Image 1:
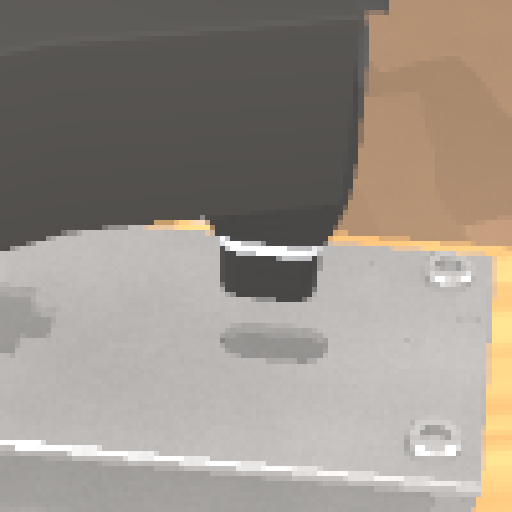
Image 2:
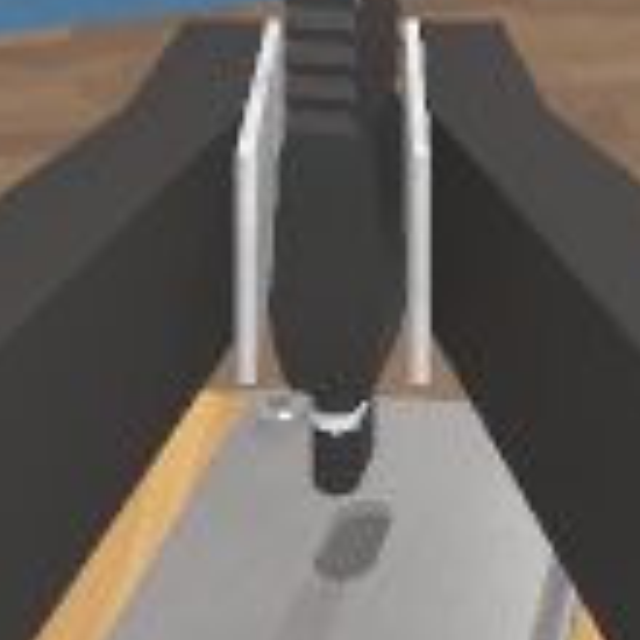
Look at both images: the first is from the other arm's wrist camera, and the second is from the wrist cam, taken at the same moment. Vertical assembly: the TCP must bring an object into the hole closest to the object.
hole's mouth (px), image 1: (274, 342)
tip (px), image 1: (268, 285)
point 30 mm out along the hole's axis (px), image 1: (274, 104)
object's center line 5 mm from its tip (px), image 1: (270, 250)
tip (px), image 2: (344, 466)
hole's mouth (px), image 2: (354, 538)
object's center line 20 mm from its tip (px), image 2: (344, 265)
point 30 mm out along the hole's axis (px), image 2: (325, 246)
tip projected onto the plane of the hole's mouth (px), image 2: (352, 543)
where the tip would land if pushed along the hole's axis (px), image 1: (268, 341)

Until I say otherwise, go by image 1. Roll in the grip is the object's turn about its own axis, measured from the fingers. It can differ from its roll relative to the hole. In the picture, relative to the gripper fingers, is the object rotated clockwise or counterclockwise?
It's rotated clockwise.

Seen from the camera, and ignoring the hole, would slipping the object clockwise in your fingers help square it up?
No

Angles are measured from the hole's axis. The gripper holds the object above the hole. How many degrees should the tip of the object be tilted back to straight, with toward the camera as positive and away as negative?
+5°

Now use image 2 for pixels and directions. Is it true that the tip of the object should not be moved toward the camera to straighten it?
Yes

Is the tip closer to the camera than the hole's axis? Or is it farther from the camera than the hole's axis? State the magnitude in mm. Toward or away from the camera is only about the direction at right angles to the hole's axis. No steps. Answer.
1 mm closer

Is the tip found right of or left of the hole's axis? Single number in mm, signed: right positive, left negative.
0
